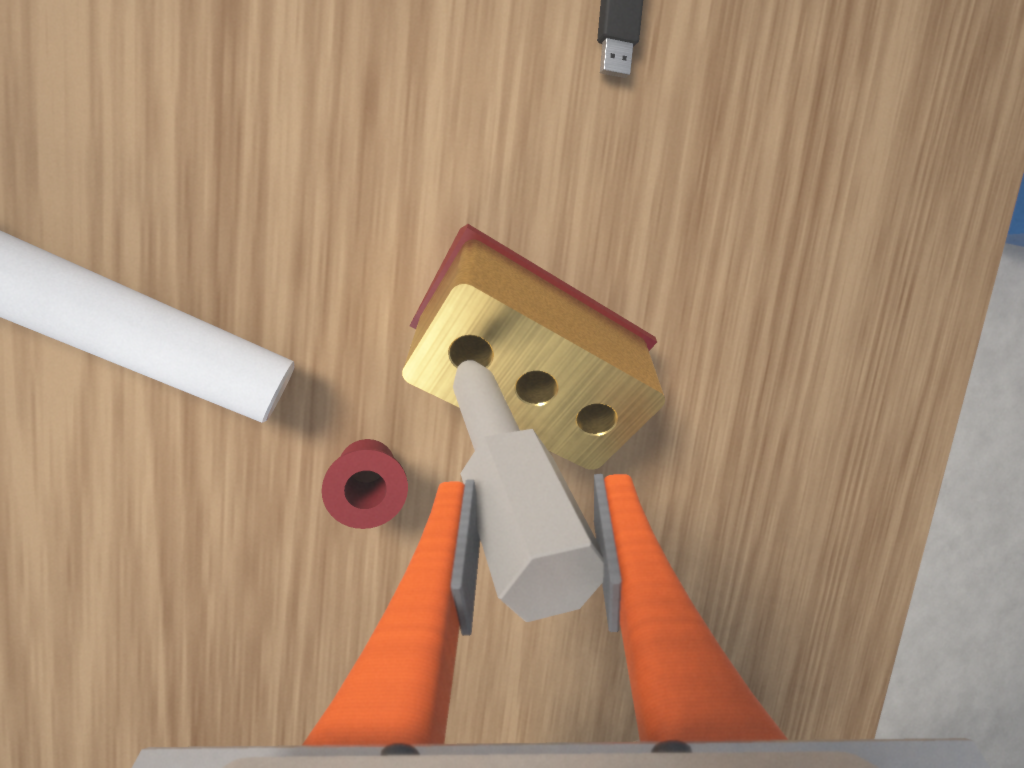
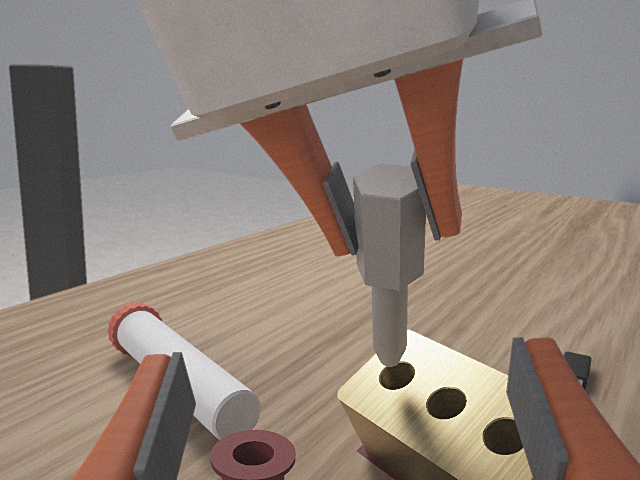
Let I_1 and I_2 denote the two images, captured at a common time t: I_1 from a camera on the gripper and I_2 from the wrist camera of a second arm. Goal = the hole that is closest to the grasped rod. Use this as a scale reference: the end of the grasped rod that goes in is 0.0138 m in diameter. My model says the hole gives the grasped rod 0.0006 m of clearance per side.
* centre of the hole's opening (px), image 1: [470, 354]
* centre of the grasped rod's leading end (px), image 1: [468, 371]
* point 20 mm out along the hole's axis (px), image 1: [465, 388]
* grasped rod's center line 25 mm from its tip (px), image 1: [486, 414]
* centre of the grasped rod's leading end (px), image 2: [389, 359]
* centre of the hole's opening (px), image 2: [396, 375]
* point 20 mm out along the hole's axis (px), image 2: [382, 341]
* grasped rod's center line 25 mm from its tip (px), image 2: [389, 314]
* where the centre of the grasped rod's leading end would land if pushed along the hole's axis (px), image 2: [396, 375]
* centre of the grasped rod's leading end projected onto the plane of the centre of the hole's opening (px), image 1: [471, 354]
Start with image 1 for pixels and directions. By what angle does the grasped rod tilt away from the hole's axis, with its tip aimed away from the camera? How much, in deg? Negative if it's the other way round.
5
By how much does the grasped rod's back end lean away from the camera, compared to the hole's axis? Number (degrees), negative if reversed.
-5
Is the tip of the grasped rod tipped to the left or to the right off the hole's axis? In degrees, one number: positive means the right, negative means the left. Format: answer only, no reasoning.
-17
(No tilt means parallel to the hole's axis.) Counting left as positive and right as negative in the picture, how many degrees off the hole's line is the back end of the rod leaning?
-17°
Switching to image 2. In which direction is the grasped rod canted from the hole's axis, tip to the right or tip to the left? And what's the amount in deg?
left, 16 deg
